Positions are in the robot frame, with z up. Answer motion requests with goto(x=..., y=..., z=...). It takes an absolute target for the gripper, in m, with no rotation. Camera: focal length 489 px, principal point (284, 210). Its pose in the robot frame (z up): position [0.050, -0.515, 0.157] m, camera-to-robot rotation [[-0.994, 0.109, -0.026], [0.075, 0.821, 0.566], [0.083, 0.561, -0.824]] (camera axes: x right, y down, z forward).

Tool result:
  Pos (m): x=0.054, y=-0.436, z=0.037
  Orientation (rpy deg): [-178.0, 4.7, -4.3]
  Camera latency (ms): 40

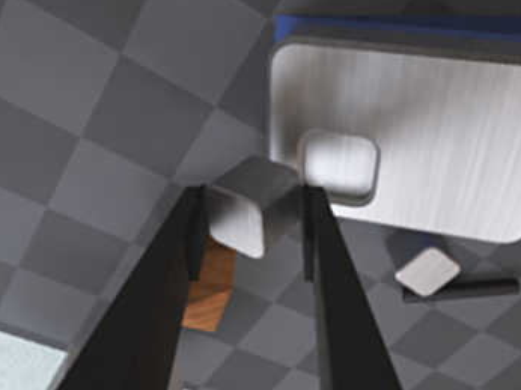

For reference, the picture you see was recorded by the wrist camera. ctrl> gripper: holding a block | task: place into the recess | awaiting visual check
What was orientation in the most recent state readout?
[-178.0, 4.7, -4.3]
